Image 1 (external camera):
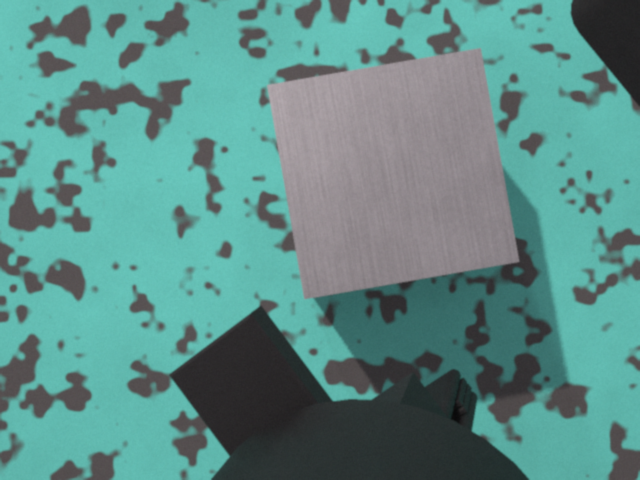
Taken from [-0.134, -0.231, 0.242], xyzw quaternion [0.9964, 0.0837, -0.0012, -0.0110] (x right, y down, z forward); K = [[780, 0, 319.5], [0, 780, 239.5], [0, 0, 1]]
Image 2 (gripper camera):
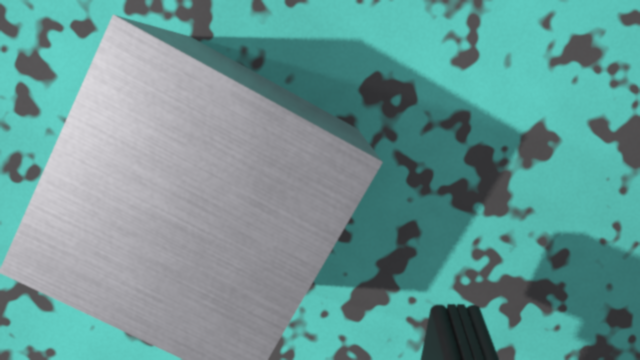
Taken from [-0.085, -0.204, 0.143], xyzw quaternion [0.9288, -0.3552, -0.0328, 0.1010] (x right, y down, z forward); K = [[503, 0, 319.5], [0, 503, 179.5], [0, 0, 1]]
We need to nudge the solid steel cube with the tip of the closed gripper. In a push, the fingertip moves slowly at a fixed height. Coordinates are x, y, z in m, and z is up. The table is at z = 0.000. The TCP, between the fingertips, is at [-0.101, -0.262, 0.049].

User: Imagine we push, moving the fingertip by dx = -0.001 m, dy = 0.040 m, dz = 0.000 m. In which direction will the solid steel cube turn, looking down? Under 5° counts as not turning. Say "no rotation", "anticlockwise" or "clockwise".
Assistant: anticlockwise
